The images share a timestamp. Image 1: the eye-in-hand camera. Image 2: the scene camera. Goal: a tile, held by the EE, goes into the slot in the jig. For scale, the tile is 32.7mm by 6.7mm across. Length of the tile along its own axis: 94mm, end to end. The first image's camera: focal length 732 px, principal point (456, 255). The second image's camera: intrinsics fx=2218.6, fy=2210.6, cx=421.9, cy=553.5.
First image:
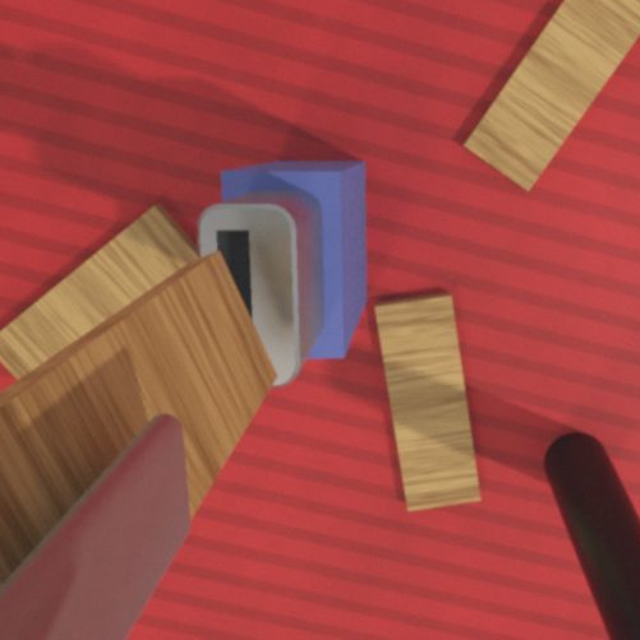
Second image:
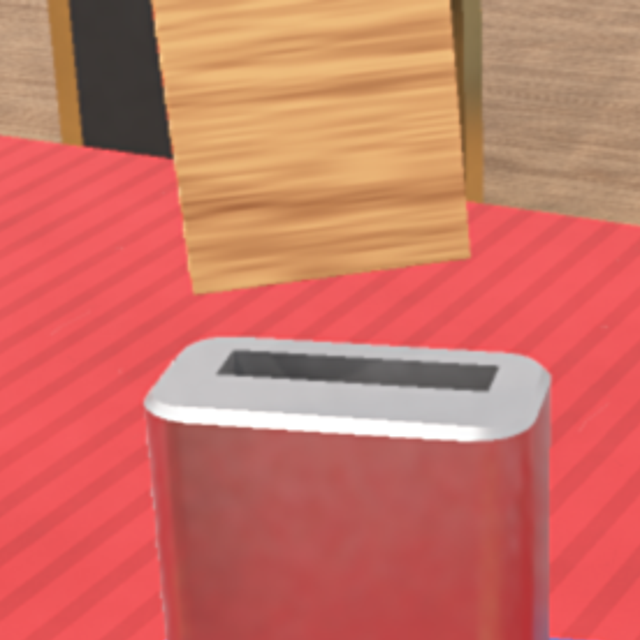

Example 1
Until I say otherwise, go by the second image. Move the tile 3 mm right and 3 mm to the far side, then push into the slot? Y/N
No. Swing the tile's rear end 4° right and 3° to the near side, pivoting on its tip. Twist it 21° clockwise, as seen from its rear end. Then make that move, and push it straight in.

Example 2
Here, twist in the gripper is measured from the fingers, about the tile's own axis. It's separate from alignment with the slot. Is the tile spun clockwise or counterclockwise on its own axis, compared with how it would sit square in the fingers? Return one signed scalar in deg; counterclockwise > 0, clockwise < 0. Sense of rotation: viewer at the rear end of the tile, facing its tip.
21

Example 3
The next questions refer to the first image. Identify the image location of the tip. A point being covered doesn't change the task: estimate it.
(236, 319)

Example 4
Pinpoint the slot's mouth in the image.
(235, 297)

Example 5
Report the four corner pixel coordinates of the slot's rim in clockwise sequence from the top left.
(216, 230), (248, 230), (254, 362), (222, 362)

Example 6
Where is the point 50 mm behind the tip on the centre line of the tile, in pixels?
(147, 415)

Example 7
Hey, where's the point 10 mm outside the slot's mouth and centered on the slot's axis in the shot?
(224, 306)

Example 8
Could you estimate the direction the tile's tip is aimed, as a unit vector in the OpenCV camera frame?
[0.00, -0.23, 0.97]

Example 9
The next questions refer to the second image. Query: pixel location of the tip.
(329, 269)

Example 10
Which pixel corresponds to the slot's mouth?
(357, 370)

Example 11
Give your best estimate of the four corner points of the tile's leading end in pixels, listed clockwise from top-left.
(190, 278), (460, 243), (470, 259), (194, 296)

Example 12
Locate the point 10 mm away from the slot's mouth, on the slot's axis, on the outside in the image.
(354, 294)

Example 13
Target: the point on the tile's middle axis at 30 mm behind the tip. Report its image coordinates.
(302, 15)

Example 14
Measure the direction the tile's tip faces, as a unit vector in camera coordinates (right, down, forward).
[0.09, 0.90, 0.43]

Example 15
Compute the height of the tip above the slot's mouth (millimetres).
15 mm

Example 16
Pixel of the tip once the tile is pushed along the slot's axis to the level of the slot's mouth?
(335, 382)

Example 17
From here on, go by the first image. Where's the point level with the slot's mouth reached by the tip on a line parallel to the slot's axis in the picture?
(251, 304)
